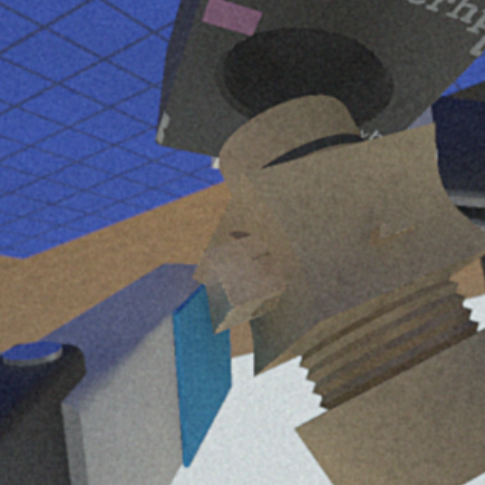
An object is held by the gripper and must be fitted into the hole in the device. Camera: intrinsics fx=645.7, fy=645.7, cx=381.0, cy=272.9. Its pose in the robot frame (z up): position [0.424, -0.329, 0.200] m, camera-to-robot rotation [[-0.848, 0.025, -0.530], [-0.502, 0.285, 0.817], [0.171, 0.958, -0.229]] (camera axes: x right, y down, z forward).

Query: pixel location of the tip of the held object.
(281, 135)
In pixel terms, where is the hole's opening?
(305, 87)
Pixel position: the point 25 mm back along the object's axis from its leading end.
(351, 271)
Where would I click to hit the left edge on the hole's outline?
(222, 81)
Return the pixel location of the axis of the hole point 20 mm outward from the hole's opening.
(302, 202)
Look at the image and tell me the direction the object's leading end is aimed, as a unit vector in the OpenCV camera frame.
[-0.46, -0.88, 0.14]
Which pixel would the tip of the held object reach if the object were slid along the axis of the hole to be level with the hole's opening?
(283, 104)
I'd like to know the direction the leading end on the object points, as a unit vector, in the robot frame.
[0.29, 0.10, -0.95]
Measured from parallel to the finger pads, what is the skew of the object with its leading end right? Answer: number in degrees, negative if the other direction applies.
-28
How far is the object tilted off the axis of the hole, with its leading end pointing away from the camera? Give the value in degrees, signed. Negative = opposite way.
-5
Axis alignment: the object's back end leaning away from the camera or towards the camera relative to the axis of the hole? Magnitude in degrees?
5° away
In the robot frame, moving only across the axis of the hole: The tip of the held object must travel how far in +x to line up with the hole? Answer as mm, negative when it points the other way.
-1.4
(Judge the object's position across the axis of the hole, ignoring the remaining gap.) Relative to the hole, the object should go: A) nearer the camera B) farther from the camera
A
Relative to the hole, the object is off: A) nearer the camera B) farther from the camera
B
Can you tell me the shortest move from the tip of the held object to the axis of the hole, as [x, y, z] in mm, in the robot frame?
[-1.4, -6.1, 0.3]
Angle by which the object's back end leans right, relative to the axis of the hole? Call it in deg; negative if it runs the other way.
28
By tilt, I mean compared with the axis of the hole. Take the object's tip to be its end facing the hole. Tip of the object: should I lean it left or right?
Right.
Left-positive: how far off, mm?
3.5 mm
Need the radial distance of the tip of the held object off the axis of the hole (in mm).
6.2
